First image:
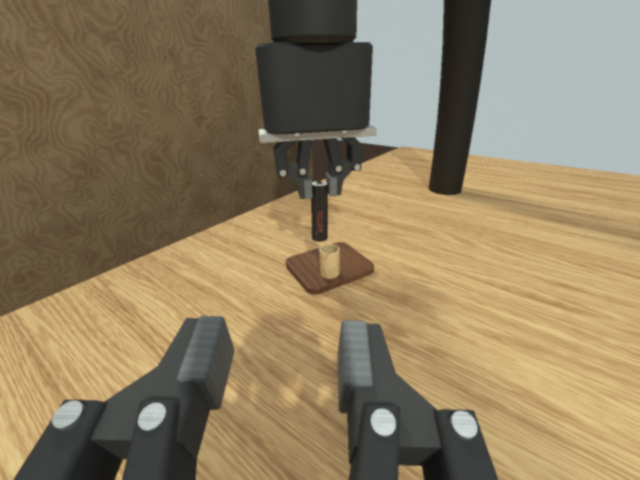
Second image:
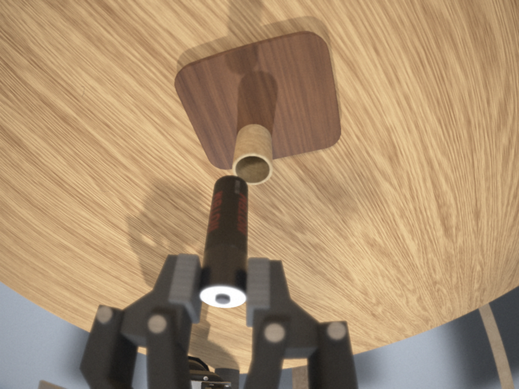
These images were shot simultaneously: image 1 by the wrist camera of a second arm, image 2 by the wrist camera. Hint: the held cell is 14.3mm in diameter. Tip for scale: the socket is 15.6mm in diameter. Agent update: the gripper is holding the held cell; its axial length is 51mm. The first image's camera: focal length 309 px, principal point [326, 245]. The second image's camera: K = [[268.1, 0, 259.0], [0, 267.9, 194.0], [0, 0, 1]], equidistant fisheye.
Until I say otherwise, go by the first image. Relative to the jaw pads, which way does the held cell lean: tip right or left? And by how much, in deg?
Left, 2°
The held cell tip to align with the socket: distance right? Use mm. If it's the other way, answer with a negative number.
+8.3
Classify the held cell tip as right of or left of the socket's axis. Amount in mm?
Left, 8.3 mm
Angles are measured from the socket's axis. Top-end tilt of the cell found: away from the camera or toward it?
The top end is tilted 2° away from the camera.
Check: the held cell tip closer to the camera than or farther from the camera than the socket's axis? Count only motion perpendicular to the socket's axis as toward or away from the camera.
Closer
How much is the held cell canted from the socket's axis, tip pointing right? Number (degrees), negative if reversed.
-1
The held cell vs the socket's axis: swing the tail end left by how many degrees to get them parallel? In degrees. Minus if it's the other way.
+1
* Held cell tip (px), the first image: [319, 238]
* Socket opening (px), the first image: [329, 248]
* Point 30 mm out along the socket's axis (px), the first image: [328, 219]
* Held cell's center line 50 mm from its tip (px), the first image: [319, 183]
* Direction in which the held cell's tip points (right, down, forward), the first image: [0.00, 0.89, 0.46]
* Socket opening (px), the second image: [252, 170]
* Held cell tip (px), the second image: [231, 188]
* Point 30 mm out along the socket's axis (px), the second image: [250, 220]
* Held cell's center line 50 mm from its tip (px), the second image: [222, 298]
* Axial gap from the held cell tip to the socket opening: 12.3 mm
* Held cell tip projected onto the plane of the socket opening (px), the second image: [233, 170]
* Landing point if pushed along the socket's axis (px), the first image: [320, 250]
